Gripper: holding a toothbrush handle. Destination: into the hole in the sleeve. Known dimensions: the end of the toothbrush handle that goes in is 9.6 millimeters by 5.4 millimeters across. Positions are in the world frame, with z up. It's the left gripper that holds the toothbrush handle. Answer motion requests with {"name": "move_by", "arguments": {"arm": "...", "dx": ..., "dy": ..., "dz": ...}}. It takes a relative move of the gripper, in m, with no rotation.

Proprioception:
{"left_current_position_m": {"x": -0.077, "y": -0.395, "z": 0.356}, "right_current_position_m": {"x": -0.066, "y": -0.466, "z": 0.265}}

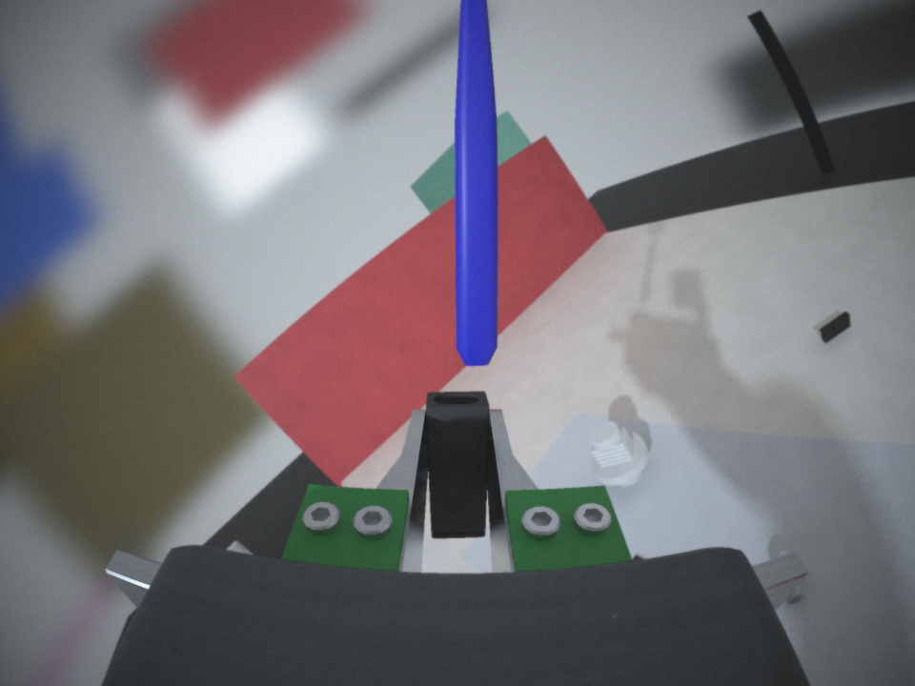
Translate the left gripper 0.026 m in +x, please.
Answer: {"name": "move_by", "arguments": {"arm": "left", "dx": 0.026, "dy": 0.000, "dz": 0.000}}
